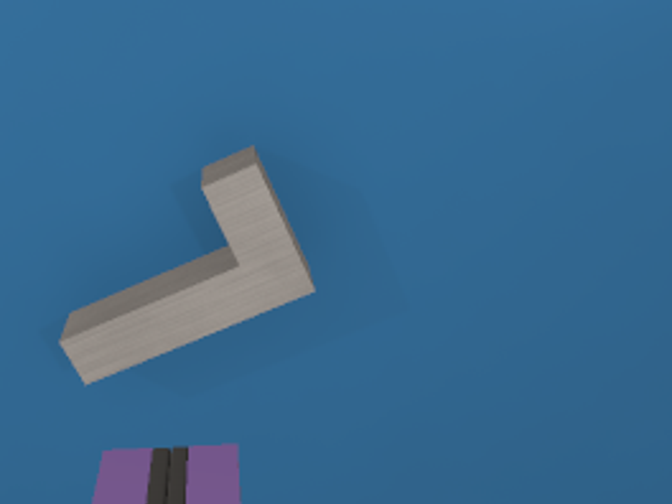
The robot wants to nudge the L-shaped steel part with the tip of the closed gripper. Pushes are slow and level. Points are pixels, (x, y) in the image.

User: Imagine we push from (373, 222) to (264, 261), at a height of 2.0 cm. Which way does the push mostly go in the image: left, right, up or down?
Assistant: left

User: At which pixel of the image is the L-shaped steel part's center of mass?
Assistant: (201, 278)

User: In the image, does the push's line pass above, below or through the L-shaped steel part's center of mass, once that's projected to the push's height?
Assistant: Through it

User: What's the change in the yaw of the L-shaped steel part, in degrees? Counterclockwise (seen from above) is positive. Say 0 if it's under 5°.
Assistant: 0
